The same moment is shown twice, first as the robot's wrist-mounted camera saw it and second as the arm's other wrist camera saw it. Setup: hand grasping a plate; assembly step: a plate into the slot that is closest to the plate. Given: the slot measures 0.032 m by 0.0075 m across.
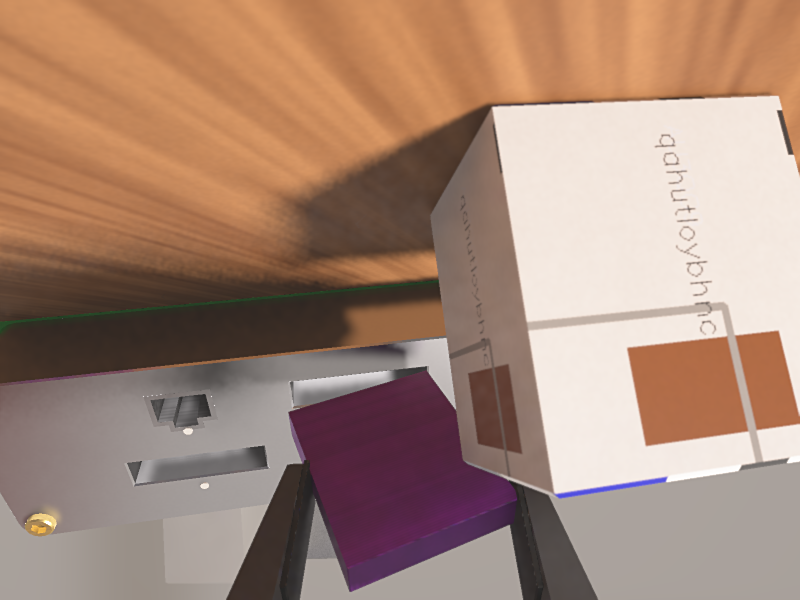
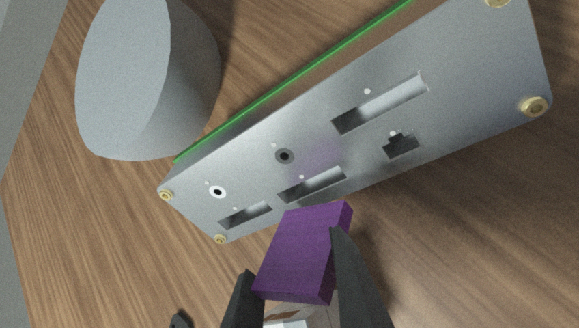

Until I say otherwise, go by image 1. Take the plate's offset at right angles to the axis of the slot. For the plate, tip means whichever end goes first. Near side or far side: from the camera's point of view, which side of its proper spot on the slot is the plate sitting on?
Near side
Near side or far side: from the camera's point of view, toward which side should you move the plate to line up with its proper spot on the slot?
Far side
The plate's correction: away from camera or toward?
Away from the camera.
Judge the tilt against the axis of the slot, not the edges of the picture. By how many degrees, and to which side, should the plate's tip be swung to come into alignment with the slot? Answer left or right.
15 degrees, right
